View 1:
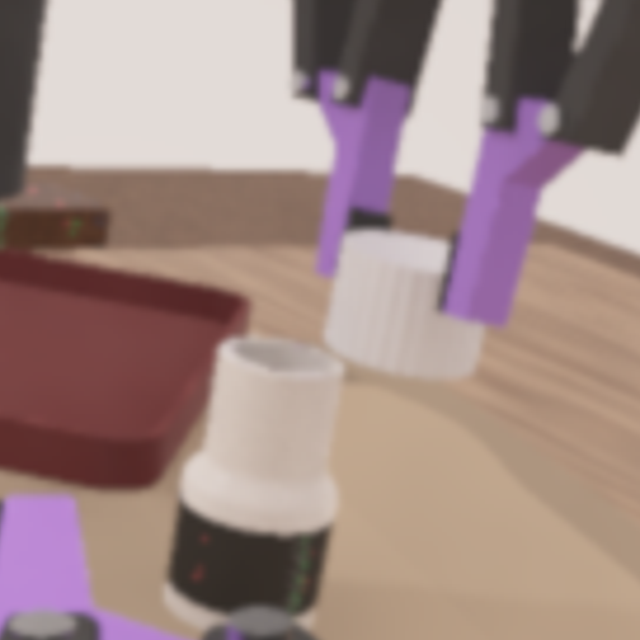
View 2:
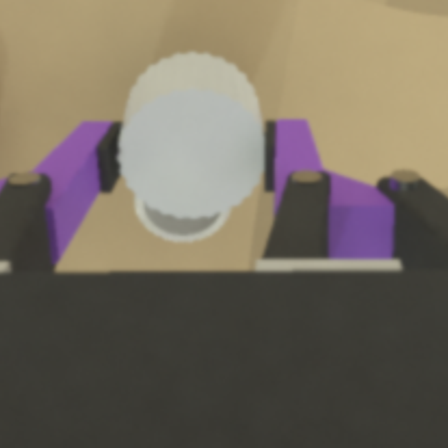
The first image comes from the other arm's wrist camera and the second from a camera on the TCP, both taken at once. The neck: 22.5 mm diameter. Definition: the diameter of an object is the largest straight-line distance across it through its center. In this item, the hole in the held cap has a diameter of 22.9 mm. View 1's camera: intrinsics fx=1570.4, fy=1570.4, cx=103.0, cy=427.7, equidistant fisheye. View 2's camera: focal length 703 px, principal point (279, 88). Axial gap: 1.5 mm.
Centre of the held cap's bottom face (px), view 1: (399, 352)
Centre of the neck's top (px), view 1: (282, 356)
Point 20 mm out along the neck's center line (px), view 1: (300, 247)
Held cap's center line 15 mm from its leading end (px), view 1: (415, 274)
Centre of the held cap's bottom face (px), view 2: (193, 113)
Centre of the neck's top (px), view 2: (183, 202)
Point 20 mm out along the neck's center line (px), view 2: (180, 255)
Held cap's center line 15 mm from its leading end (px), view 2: (193, 146)
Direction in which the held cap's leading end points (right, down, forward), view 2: [-0.11, -0.39, 0.91]
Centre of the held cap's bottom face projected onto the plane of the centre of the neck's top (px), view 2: (193, 110)
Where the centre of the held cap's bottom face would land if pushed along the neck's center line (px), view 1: (398, 360)
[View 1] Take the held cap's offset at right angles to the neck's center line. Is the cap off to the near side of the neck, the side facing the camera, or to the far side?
far
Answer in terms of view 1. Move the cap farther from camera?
No
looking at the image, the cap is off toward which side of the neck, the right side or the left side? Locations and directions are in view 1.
the right side
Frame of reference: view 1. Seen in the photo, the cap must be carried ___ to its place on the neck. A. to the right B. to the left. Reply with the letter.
B
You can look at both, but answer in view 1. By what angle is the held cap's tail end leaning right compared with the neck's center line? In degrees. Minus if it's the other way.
1
